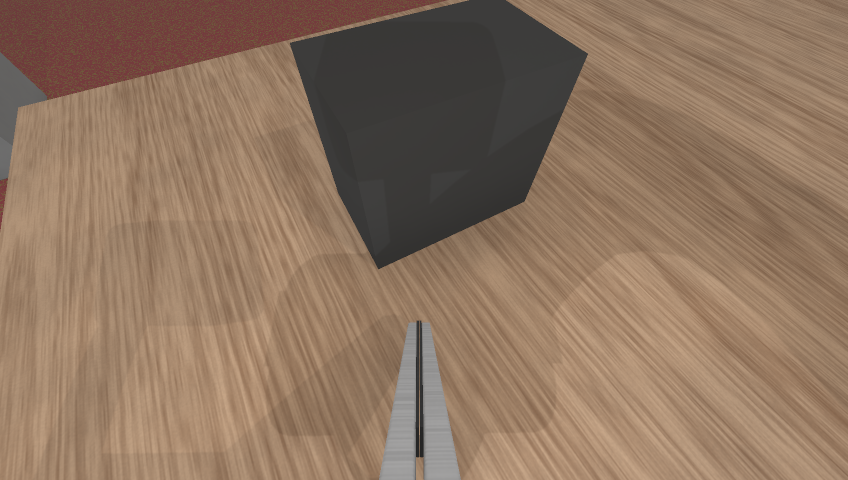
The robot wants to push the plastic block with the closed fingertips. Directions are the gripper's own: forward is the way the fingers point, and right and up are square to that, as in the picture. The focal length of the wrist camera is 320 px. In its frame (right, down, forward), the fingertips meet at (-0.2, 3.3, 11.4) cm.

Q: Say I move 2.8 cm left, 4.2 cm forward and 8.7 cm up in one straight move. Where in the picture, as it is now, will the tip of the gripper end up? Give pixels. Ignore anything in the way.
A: (344, 74)

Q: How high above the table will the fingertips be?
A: 5.5 cm

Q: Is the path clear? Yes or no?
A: No

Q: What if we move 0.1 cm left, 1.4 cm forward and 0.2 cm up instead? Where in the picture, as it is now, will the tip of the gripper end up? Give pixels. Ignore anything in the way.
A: (416, 305)
